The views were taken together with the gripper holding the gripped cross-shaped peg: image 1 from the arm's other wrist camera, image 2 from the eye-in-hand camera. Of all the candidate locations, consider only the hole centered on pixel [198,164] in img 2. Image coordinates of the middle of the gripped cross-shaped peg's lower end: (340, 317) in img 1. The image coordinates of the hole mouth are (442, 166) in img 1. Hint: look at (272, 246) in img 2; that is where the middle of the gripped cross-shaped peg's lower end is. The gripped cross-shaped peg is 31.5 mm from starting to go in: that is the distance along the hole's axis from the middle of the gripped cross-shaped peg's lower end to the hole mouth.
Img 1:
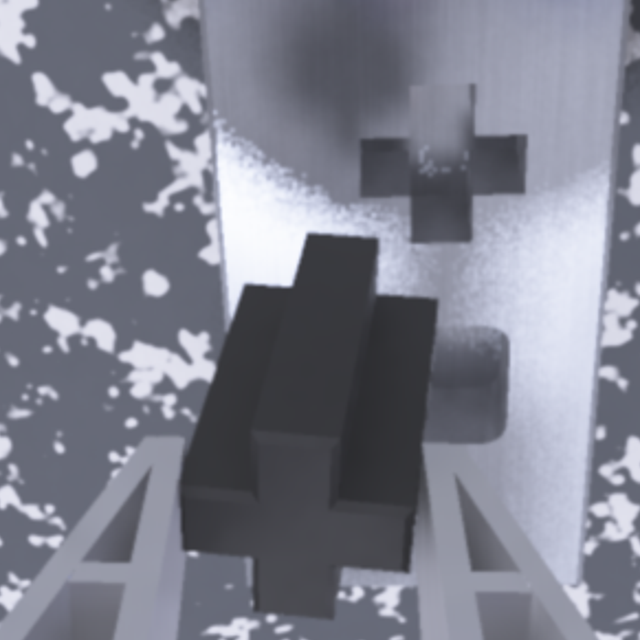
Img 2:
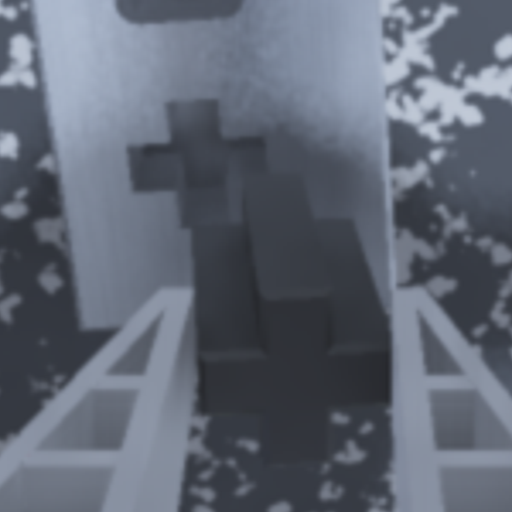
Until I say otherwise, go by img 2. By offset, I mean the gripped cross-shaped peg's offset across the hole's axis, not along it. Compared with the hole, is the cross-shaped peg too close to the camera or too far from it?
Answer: Too close

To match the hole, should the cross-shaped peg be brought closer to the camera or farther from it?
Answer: Farther

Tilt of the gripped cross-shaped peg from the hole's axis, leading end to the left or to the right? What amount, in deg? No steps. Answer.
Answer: Left, 4.4 deg

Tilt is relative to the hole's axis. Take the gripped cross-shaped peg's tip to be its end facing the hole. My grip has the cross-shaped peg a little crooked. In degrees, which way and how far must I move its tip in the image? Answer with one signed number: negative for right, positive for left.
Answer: -4.4°

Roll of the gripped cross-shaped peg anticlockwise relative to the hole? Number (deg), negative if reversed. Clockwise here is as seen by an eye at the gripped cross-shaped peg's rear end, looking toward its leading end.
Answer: -3.7

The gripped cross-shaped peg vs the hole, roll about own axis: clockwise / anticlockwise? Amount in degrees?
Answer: Clockwise, 3.7 deg

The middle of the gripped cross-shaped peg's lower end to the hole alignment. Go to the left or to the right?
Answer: Left

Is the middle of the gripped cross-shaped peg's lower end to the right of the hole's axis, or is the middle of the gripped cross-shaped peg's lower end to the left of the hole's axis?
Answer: Right

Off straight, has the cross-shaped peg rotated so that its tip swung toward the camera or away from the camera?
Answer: Away from the camera

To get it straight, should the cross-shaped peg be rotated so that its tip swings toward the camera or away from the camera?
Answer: Toward the camera
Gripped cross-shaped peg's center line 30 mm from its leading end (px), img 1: (297, 513)
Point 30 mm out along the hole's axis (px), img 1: (451, 288)
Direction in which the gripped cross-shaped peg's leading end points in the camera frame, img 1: [0.13, -0.61, 0.78]
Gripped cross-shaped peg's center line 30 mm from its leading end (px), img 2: (295, 368)
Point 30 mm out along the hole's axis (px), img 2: (182, 263)
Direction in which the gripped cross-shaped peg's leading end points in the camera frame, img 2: [-0.12, -0.31, 0.94]
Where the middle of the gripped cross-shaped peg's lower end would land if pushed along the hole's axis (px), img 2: (274, 144)
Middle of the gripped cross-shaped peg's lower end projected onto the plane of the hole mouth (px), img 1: (348, 186)

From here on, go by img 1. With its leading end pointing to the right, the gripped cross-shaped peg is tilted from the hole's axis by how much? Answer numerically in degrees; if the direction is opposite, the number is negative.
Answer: 5.0
